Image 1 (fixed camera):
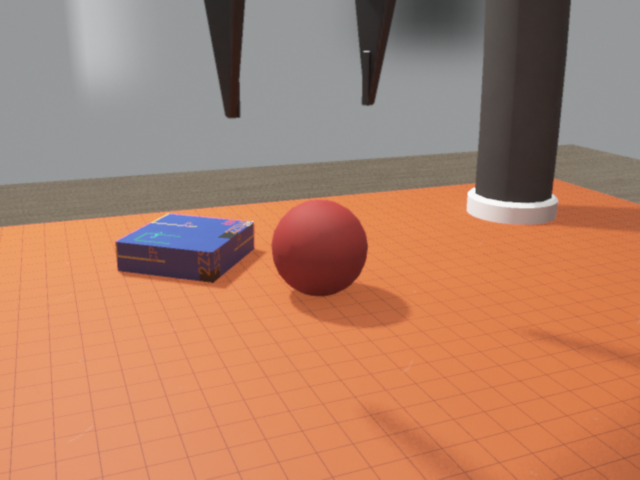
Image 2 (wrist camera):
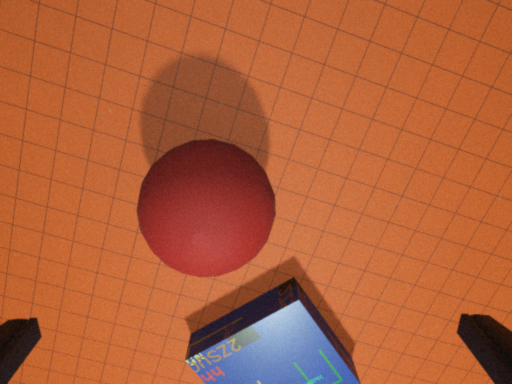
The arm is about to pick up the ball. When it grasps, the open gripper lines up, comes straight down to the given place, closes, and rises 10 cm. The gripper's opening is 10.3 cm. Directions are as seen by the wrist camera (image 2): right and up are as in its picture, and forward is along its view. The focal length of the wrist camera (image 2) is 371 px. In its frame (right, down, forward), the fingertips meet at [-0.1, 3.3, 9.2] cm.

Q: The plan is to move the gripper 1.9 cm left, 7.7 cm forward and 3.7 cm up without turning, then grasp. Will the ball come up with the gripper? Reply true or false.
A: false

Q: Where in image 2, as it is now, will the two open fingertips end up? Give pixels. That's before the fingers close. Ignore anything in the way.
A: [97, 183] and [324, 182]

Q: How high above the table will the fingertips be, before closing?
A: 4.6 cm
